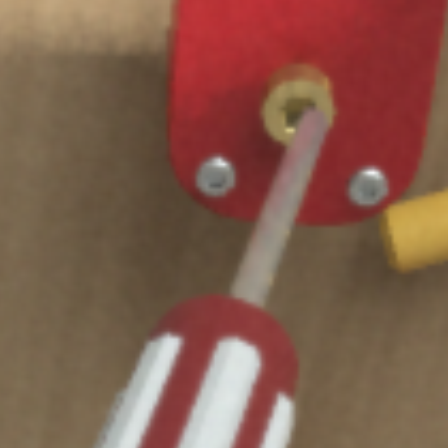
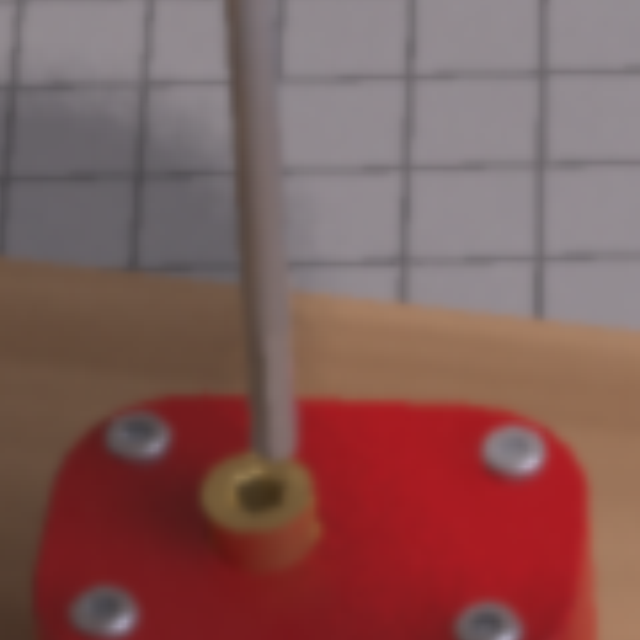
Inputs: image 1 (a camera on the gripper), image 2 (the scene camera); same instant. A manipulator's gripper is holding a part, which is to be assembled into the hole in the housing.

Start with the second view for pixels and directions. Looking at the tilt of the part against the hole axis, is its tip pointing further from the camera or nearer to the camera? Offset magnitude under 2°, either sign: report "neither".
nearer
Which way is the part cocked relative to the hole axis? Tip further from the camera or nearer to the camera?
nearer
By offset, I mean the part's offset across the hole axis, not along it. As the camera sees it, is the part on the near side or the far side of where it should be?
the near side
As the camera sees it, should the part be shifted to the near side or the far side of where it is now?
the far side
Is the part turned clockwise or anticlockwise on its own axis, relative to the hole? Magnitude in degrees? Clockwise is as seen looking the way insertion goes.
Can't tell exactly from this view: probably between 10° clockwise and 22° anticlockwise. I'd look again from closer, or from another side.
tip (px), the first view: [313, 121]
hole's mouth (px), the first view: [298, 113]
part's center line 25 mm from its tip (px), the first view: [270, 234]
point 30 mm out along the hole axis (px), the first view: [313, 253]
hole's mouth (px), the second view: [257, 492]
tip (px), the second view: [274, 449]
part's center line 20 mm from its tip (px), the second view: [259, 191]
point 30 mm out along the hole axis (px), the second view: [224, 164]
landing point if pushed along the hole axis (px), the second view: [279, 504]
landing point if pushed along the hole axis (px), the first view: [310, 99]
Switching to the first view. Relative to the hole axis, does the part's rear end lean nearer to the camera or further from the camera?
nearer
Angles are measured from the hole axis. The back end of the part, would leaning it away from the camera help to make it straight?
Yes
